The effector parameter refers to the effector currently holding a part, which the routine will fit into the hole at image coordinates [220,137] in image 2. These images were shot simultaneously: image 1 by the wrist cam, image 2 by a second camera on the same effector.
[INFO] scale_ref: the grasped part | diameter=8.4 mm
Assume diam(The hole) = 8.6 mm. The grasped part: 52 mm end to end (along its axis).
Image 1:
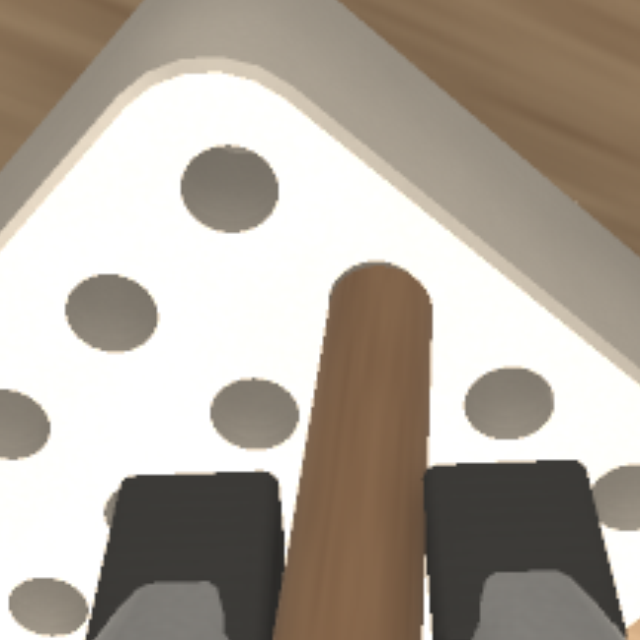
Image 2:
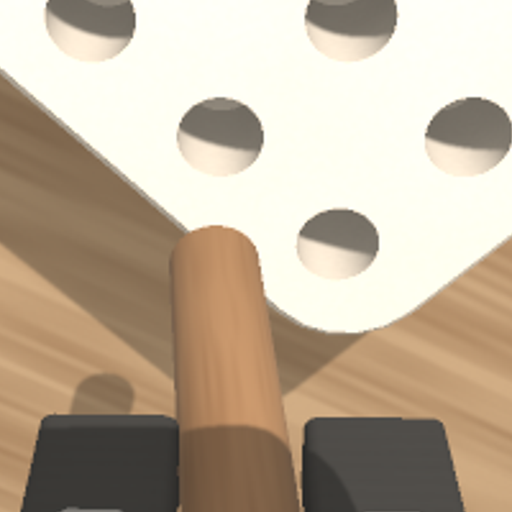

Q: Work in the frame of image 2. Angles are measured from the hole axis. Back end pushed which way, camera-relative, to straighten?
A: Toward the camera.
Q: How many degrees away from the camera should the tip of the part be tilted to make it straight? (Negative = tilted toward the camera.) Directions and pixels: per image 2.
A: 2°
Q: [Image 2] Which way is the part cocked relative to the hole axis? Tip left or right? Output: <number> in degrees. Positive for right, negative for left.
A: -4
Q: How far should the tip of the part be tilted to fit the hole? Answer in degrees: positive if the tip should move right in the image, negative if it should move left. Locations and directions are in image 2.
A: +4°
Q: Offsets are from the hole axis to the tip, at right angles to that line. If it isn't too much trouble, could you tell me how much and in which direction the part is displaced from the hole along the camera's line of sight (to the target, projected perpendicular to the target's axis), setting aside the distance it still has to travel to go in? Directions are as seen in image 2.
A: 6.9 mm away from the camera
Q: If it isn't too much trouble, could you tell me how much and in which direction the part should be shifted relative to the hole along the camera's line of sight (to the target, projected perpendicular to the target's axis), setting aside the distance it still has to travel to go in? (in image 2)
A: 6.9 mm toward the camera
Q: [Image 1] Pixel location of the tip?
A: (380, 311)
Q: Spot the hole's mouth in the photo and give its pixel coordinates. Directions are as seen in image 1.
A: (375, 301)
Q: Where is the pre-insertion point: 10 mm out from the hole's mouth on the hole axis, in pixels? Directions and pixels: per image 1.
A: (378, 362)
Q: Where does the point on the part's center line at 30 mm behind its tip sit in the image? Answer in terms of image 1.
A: (356, 554)
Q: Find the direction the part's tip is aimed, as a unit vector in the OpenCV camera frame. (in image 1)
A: [0.11, -0.48, 0.87]
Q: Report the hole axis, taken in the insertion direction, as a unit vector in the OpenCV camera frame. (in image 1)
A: [0.03, -0.51, 0.86]
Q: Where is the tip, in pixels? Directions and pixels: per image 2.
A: (214, 264)
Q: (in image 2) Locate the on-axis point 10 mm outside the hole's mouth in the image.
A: (219, 183)
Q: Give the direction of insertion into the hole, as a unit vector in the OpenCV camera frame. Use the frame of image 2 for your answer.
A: [0.03, -0.51, 0.86]
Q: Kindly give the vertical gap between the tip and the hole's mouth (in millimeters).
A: 12.8 mm
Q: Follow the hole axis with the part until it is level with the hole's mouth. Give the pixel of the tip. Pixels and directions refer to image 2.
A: (216, 199)
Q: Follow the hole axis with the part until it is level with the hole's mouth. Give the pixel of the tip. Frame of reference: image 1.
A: (377, 235)
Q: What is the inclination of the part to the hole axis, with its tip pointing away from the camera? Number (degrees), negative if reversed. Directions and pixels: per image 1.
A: 2
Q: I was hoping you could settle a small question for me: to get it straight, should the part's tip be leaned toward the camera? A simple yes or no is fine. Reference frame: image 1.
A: Yes
